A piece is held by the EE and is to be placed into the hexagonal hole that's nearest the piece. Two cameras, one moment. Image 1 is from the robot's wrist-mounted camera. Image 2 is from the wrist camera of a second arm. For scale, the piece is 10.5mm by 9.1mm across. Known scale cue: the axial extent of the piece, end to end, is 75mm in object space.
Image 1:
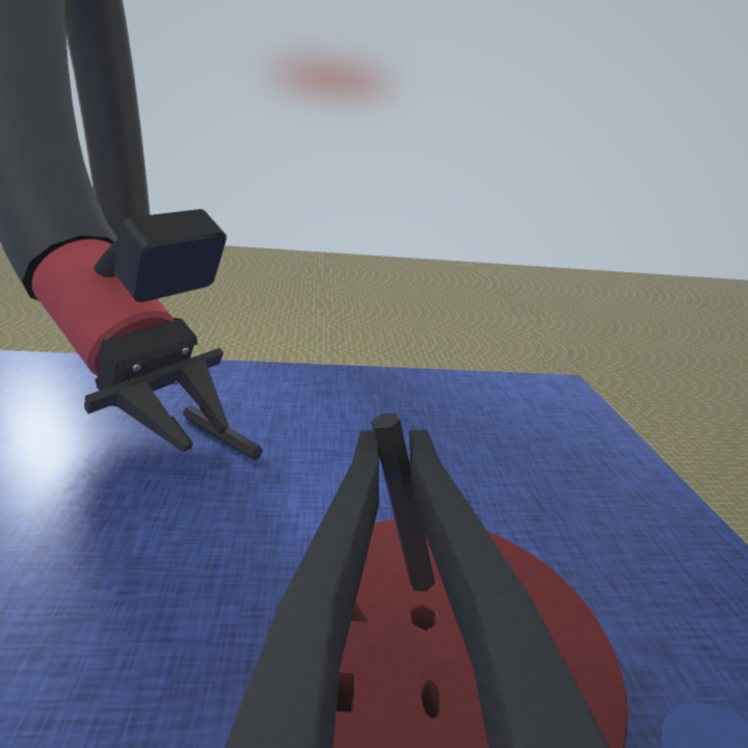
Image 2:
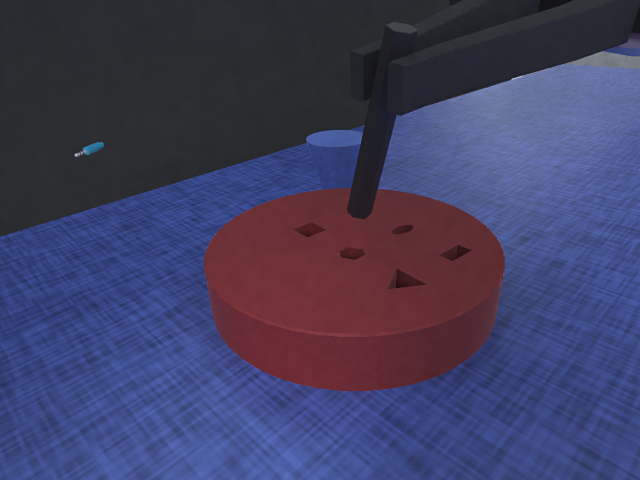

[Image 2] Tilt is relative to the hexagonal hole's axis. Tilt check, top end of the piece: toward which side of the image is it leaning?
Right
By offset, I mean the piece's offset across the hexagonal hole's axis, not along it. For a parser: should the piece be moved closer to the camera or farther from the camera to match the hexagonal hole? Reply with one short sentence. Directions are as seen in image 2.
It should be moved farther from the camera.
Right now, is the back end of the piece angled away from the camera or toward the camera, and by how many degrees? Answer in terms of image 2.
Toward the camera, 13.8 degrees
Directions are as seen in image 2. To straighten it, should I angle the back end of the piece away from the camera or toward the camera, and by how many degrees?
Away from the camera, 13.8 degrees
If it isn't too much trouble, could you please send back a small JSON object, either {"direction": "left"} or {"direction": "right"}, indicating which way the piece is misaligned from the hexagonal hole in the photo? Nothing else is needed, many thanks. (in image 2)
{"direction": "right"}
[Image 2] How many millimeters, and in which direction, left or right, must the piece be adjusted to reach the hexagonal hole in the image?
3.2 mm, left
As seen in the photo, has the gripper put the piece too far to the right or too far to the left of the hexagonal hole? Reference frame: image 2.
It has put it too far to the right.
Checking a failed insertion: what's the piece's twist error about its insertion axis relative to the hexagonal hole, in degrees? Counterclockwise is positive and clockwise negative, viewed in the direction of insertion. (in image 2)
16.2°
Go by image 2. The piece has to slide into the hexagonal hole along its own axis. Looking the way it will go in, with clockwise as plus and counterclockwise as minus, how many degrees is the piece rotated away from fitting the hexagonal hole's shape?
-16.2°
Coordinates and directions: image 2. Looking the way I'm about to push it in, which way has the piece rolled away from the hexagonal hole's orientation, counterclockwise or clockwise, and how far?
Counterclockwise, 16.2°.
